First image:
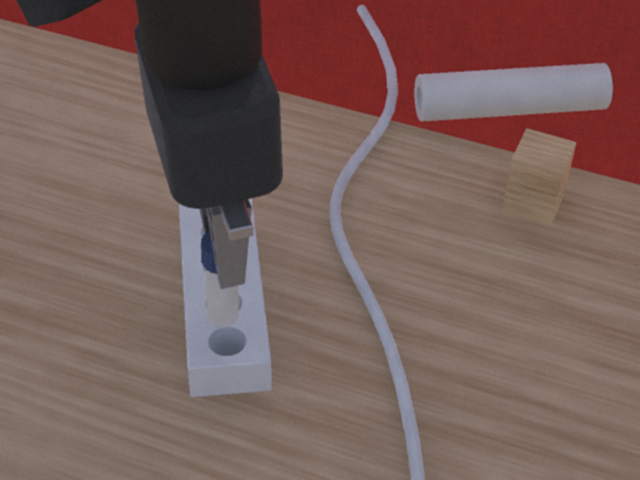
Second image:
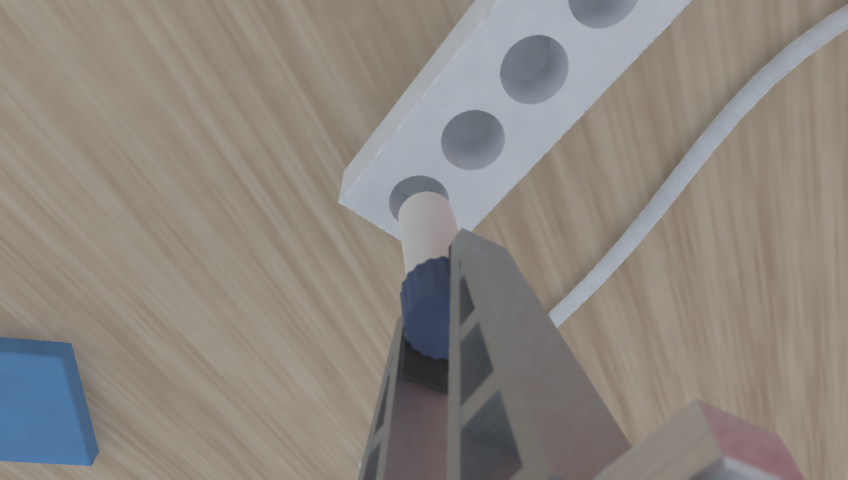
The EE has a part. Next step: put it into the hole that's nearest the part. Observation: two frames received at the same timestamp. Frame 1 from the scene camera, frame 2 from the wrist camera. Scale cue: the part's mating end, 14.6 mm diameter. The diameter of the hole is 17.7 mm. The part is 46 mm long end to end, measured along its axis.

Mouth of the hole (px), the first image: [227, 341]
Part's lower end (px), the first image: [222, 316]
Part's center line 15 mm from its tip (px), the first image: [222, 292]
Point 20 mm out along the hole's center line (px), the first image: [225, 312]
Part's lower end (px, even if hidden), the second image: [425, 214]
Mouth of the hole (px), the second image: [419, 202]
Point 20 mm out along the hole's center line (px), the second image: [421, 239]
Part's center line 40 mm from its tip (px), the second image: [445, 307]
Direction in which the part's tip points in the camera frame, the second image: [-0.10, -0.52, 0.85]
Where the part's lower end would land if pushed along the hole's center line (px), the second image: [423, 191]
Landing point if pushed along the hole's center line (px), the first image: [223, 335]
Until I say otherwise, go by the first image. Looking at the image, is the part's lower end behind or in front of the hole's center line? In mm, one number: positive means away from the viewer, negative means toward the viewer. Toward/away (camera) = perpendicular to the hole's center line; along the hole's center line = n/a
4
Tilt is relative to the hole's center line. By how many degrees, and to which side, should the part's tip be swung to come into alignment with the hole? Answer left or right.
2 degrees, right
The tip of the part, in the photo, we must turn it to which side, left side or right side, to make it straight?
right
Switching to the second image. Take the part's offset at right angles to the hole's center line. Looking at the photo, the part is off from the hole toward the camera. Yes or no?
Yes
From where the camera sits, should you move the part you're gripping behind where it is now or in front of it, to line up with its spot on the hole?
Behind
